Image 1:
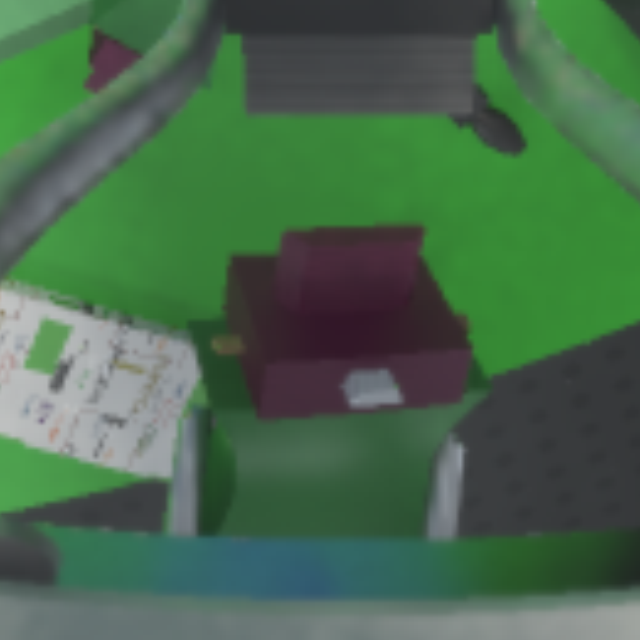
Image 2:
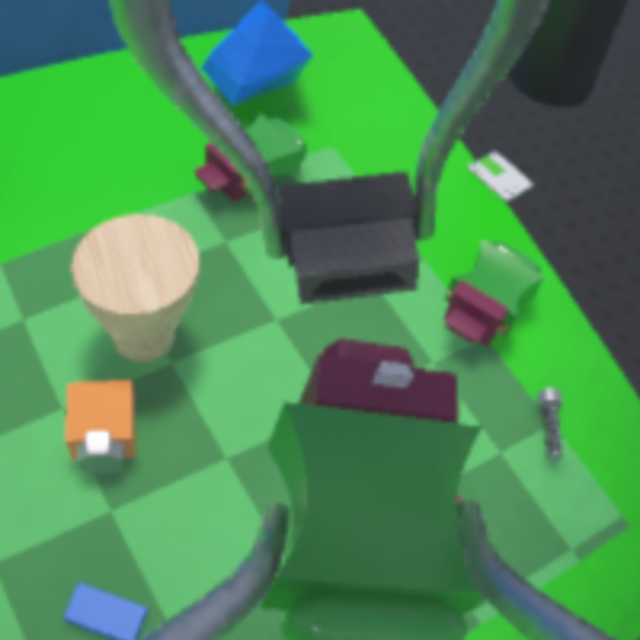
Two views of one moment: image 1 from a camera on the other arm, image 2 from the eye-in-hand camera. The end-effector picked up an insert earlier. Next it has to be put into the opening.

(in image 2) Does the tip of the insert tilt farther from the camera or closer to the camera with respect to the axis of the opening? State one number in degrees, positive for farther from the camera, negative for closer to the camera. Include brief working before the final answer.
If it were straight, the insert would be seen about 61° from end-on
It's seen about 57° from end-on
Its tail end leans 61 - 57 = 4° closer to the camera, so its tip points farther from the camera
So: 4
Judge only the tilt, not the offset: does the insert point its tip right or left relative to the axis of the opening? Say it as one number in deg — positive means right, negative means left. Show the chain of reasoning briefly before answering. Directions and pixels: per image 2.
Tip at (371, 348)
50 mm back along its center line: (373, 594)
If it were straight, that would be at (413, 595)
The difference has a component of 38.8 px left
At about 5.82 px/mm, that's 38.8 / 5.82 = 6.7 mm
Its tail end leans asin(6.7 / 50) = 8° that way, so its tip points right
So: 8
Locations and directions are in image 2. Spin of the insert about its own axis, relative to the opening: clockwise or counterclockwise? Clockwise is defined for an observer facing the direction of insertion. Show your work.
Across its tip, its midline runs from (329, 342) to (412, 354)
Matched to the opening, that would run from (328, 348) to (415, 347)
So it's rolled about 16° clockwise
So: Clockwise
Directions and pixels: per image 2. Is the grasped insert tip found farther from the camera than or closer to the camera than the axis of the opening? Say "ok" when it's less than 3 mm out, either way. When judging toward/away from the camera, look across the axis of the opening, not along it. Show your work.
Image 2: tip at (371, 348), opening at (358, 283)
Image 1: tip at (359, 235), opening at (359, 91)
Let g be the gap along the axis, d the offset away from image 2's camera, and s the offset to the right in image 2
s ≈ 0.4 mm
In image 2 it looks 12.9 mm out along the axis: 0.83 g + 0.55 d = 12.9
In image 1 it looks 18.0 mm out along the axis: 0.85 g - 0.52 d + 0.04 s = 18.0
Solving: g = 18.5 mm, d = -4.4 mm
So: Closer
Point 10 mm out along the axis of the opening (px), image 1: (359, 159)
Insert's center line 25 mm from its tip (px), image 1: (332, 385)
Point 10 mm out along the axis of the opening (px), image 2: (365, 323)
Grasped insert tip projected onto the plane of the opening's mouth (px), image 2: (358, 271)
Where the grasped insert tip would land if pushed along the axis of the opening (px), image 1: (359, 111)
